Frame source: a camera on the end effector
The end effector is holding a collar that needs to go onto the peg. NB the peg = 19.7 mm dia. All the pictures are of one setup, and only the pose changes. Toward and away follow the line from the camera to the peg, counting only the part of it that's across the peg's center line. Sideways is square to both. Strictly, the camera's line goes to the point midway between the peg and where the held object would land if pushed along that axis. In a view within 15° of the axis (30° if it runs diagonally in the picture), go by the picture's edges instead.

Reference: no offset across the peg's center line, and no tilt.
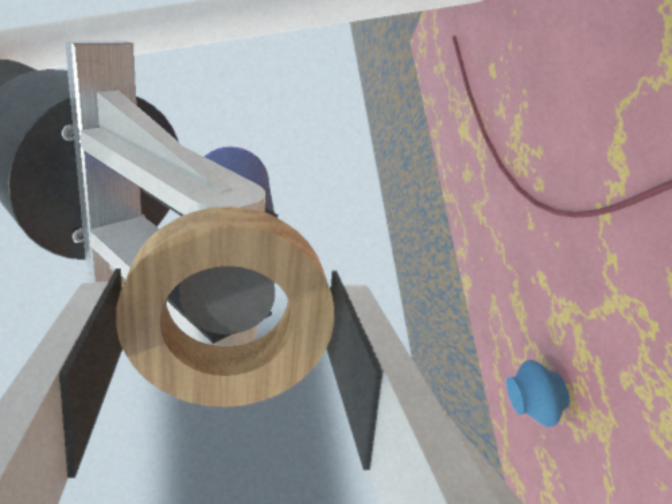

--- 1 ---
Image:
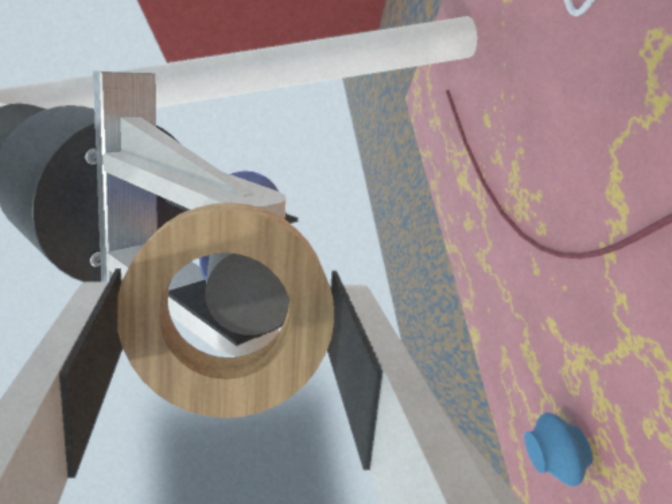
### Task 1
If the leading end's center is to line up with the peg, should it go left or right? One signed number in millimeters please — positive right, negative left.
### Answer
4.8
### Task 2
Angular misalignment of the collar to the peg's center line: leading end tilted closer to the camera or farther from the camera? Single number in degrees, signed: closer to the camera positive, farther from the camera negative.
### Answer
-6
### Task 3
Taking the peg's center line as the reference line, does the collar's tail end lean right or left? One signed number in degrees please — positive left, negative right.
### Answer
3
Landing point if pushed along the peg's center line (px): (229, 294)

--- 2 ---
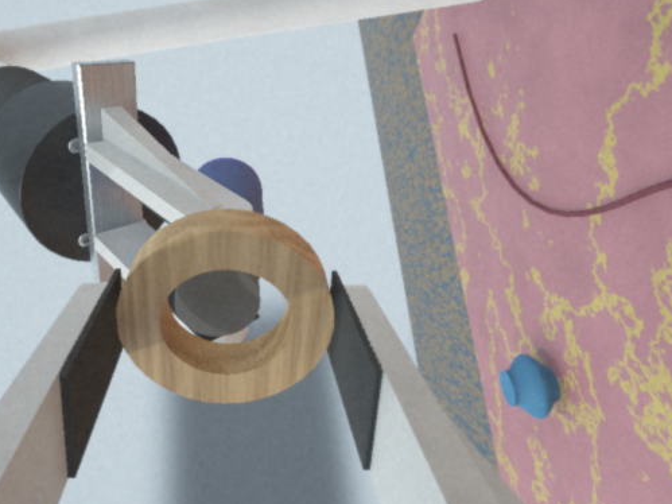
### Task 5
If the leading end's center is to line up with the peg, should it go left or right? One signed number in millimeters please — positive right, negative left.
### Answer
-2.3
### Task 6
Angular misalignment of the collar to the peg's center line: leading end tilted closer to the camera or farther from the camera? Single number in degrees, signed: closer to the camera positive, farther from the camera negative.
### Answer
2
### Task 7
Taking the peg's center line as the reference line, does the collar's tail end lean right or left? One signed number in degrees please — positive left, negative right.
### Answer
1
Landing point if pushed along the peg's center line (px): (229, 270)

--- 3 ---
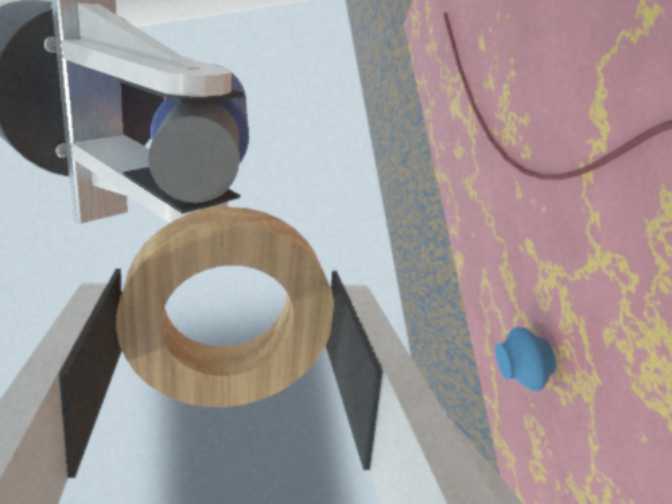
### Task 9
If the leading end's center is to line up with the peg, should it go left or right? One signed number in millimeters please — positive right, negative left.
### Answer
-9.9
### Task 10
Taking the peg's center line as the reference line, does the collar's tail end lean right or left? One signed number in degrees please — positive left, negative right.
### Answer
-4
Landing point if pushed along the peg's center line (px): (227, 256)

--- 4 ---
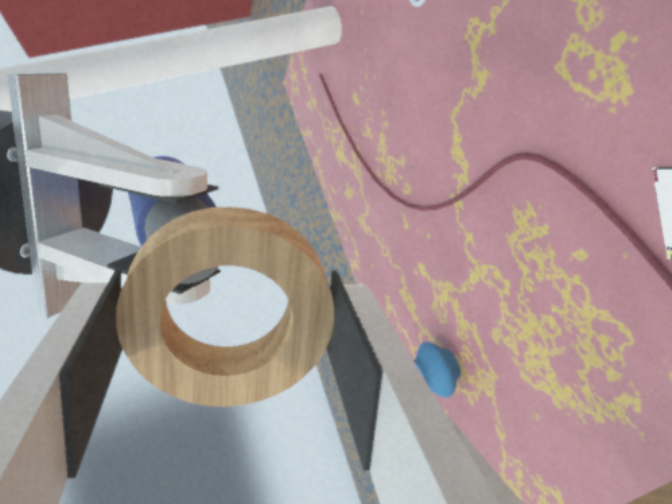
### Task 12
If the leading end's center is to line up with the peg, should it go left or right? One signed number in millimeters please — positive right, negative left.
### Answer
-3.0
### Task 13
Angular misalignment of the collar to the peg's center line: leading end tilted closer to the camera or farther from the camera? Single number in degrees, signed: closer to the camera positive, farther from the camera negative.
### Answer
1
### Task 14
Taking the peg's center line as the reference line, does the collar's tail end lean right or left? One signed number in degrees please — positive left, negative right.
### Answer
16
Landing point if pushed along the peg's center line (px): (200, 244)

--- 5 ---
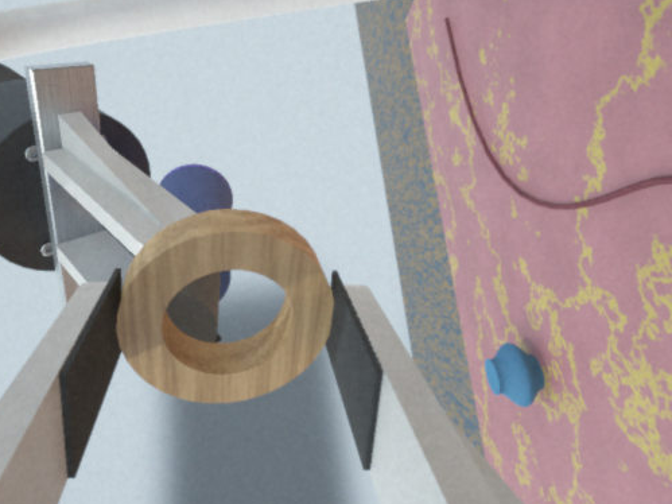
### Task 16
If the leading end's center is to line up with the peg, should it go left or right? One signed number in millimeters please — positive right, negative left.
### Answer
-10.4
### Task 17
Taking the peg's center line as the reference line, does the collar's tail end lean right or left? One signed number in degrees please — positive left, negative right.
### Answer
-5
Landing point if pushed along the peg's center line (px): (226, 287)

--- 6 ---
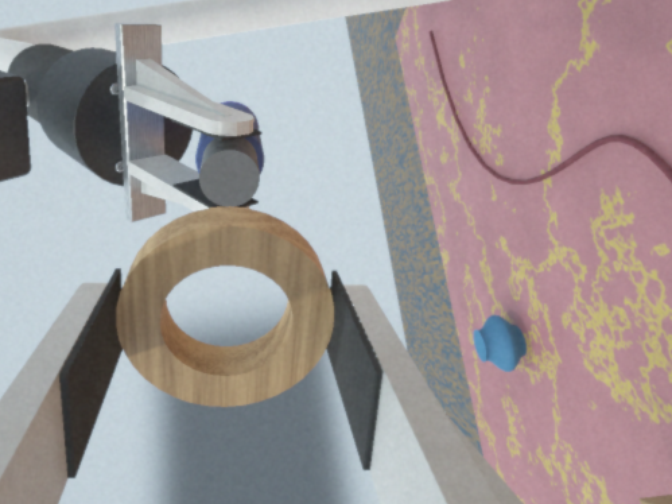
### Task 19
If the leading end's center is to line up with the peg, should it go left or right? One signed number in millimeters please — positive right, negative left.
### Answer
-0.2
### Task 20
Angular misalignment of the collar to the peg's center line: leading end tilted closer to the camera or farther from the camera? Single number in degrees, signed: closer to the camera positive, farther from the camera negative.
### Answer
0
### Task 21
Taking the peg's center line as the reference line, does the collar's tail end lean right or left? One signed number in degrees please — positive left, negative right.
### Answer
0
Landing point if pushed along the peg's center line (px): (230, 185)

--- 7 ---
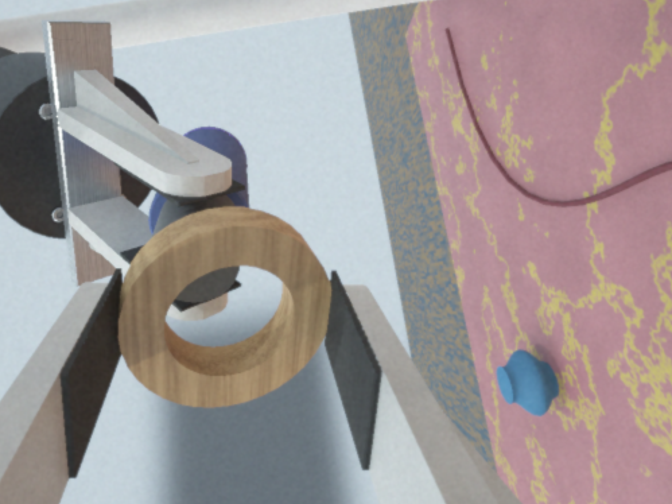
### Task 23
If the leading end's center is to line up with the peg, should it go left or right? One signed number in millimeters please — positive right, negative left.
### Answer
-6.9
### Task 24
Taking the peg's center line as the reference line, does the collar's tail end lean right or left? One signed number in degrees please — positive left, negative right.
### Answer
-11
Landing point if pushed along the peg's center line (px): (224, 282)
